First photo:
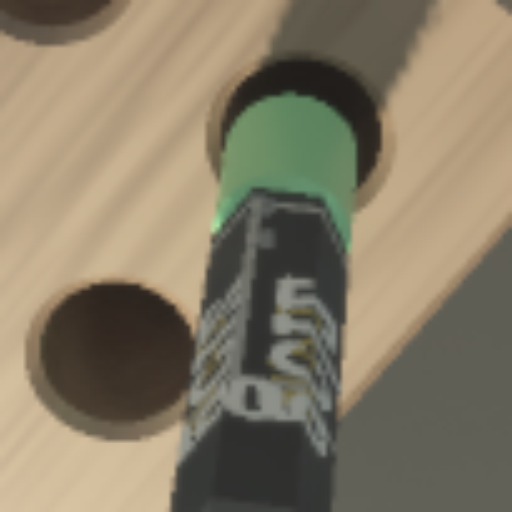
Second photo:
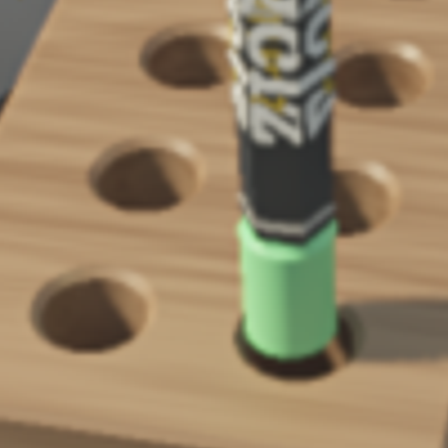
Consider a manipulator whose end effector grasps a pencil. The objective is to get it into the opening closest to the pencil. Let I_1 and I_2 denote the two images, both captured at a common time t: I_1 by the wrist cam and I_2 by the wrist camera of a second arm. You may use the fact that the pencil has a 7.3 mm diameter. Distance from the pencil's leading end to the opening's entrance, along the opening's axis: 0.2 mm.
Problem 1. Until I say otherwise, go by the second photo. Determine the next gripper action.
It's lined up and straight, so slide it straight in.
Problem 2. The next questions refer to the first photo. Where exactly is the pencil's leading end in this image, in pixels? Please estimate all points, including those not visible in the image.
(292, 148)
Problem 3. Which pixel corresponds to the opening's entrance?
(300, 140)
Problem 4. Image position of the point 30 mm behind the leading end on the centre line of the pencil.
(262, 406)
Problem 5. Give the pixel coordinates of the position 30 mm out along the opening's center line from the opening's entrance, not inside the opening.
(264, 393)
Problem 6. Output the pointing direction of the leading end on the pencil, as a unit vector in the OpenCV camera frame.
[-0.01, -0.46, 0.89]
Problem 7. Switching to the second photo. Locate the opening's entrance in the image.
(299, 335)
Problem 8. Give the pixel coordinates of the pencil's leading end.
(291, 332)
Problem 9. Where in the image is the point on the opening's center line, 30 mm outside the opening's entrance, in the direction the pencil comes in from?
(288, 28)
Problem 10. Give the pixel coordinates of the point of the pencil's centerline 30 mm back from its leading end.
(280, 27)
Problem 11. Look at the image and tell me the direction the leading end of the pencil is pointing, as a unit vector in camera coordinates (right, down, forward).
[0.05, 0.67, 0.74]
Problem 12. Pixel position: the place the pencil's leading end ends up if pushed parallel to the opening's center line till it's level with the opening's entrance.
(291, 333)
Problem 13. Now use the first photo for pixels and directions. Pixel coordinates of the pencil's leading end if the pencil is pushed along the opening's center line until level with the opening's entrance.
(292, 147)
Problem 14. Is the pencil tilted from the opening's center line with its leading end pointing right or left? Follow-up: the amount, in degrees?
Left, 1°
